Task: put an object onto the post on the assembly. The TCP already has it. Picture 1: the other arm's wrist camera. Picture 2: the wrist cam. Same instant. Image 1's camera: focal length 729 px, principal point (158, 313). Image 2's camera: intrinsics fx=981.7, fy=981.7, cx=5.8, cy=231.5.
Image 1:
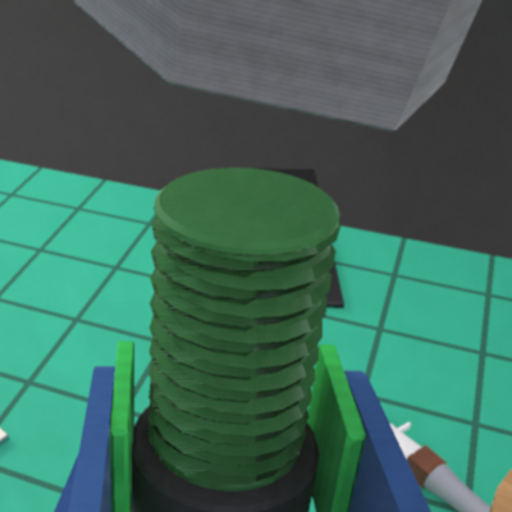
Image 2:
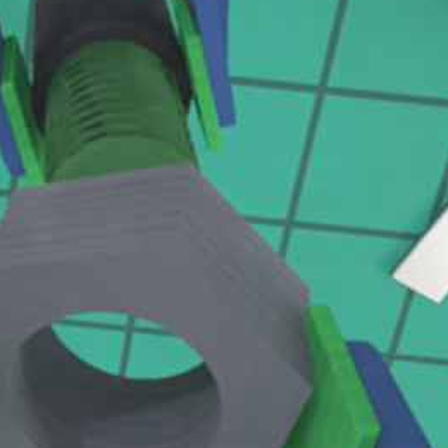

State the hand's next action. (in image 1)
Tilt the object's tail end 11 deg left and 3 deg away from the camera, pivoting on its leading end. Shift the object 3.0 mm towards the camera. Then slide it straight on.
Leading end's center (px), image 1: (263, 45)
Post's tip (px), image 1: (246, 201)
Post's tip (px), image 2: (126, 211)
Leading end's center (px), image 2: (135, 303)
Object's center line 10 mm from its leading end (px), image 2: (122, 358)
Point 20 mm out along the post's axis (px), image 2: (138, 308)
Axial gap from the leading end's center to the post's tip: 14.9 mm
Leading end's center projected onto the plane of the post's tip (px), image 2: (126, 232)
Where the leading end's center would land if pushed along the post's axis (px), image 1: (249, 189)
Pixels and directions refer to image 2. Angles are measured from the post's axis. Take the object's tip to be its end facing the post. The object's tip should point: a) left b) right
a
